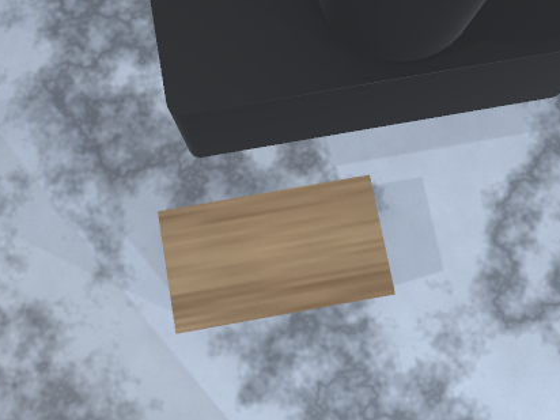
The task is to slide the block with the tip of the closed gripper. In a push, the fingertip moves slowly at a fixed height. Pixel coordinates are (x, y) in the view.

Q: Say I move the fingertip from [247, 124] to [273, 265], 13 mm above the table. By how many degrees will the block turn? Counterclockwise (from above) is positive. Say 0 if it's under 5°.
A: 0
